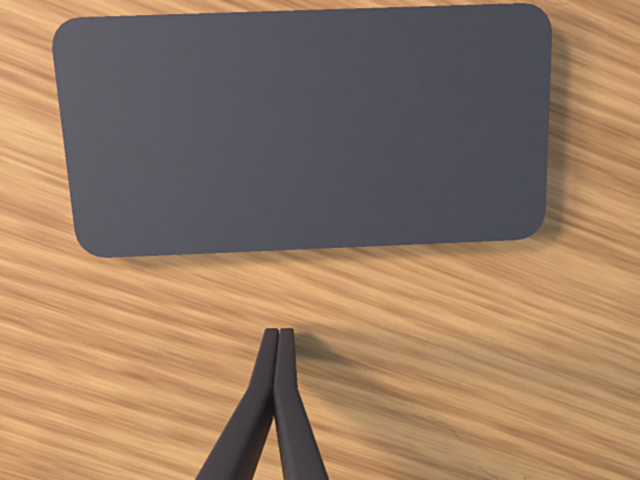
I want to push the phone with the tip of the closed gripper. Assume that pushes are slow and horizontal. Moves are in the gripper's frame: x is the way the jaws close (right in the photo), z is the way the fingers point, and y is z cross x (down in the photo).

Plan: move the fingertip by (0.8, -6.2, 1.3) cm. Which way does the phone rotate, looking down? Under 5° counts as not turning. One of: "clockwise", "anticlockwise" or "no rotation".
no rotation

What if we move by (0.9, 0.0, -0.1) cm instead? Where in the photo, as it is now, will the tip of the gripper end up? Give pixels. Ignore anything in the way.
(305, 345)
